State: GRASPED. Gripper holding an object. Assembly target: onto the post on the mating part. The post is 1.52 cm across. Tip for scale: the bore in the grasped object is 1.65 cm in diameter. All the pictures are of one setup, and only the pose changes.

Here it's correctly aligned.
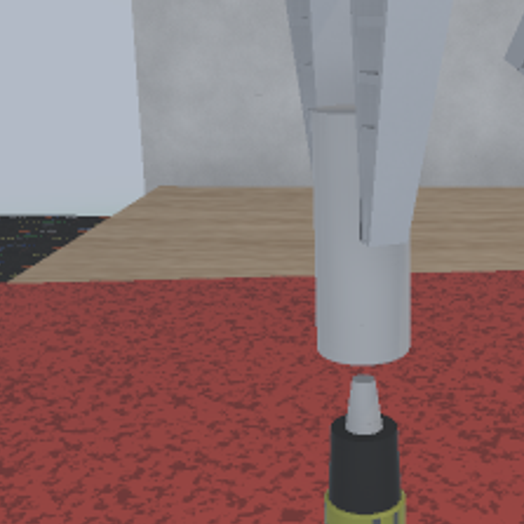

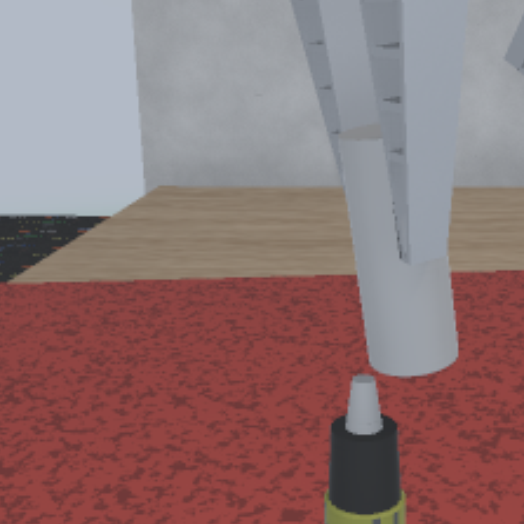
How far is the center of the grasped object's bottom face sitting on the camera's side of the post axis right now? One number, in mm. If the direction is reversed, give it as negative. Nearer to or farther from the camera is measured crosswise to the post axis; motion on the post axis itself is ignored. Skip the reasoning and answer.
-5.2

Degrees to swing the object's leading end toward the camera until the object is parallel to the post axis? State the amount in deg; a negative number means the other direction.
2.5

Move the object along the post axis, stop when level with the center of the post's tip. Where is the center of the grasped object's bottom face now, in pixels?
(413, 369)

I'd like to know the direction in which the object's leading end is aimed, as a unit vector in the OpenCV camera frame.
[0.14, 0.95, 0.27]

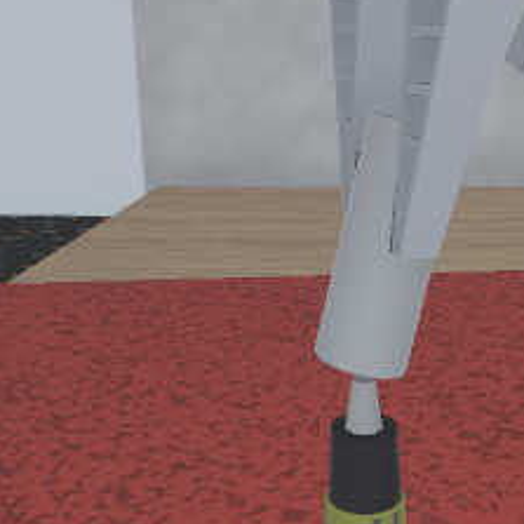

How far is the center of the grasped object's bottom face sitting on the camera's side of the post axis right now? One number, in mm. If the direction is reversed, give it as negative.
3.6

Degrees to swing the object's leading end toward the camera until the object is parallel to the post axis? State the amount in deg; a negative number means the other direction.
-4.3

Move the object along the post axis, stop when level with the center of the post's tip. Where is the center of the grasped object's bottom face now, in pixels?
(360, 386)

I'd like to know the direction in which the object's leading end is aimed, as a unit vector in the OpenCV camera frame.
[-0.22, 0.96, 0.17]

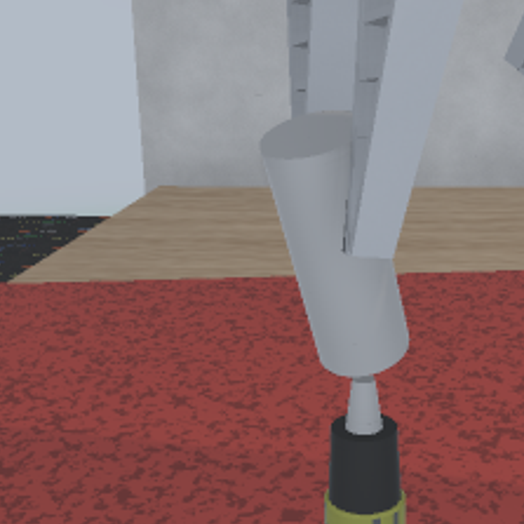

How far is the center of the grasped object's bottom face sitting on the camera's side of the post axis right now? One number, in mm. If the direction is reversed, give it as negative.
-0.2

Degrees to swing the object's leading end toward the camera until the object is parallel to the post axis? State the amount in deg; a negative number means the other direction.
17.2

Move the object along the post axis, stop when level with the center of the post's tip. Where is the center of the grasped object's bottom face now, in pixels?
(364, 378)

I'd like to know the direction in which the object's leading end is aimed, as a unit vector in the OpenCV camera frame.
[0.21, 0.84, 0.50]

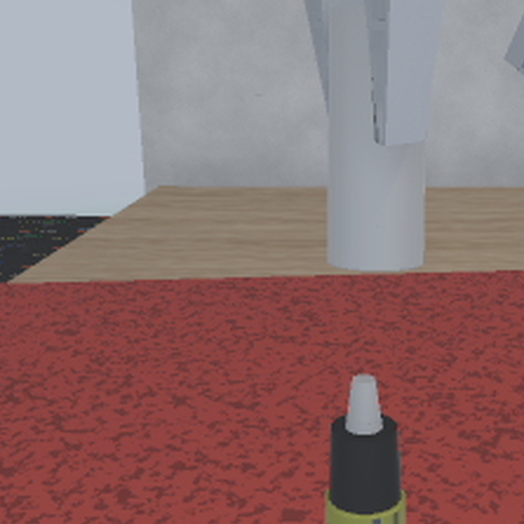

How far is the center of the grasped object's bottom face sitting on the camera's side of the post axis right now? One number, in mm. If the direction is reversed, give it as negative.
1.6

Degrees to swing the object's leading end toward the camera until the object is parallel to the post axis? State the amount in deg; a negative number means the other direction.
-5.7

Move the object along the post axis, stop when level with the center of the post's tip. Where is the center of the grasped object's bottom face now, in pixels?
(376, 382)

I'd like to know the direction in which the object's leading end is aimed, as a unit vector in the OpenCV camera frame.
[-0.01, 0.99, 0.14]
